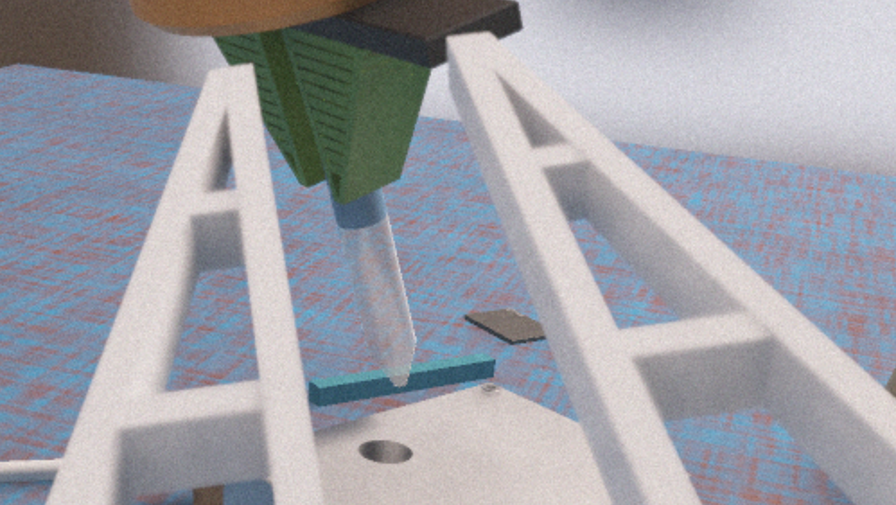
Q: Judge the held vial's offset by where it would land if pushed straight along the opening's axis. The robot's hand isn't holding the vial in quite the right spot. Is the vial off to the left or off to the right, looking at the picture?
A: It's off to the right.
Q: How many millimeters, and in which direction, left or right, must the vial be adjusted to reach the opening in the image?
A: 2.3 mm, left
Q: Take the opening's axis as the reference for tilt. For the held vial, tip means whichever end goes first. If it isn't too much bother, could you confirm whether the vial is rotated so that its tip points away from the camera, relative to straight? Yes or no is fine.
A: Yes
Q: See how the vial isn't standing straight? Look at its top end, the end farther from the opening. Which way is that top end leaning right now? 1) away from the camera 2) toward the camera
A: 2
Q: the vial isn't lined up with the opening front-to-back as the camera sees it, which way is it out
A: back, away from the camera
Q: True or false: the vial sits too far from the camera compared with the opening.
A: True
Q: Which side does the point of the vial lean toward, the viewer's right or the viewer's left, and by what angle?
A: The viewer's right, 16°
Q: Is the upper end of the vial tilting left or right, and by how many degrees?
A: Left, 16 degrees
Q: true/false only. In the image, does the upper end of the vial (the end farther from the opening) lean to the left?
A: true
